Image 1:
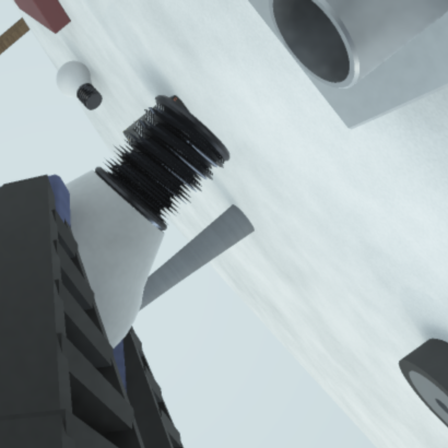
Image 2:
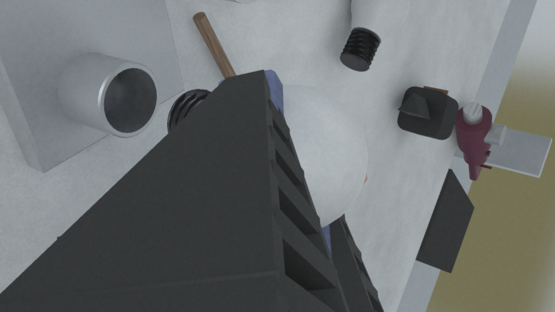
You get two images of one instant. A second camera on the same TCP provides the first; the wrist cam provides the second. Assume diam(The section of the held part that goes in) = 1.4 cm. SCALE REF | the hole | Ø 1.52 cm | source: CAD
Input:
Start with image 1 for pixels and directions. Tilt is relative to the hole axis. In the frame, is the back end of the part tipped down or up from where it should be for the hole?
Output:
down

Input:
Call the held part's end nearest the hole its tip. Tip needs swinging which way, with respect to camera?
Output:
Away from the camera.

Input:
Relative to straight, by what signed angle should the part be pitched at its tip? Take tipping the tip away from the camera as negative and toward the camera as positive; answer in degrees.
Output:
-4°

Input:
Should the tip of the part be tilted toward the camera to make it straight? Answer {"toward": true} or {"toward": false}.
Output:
{"toward": false}
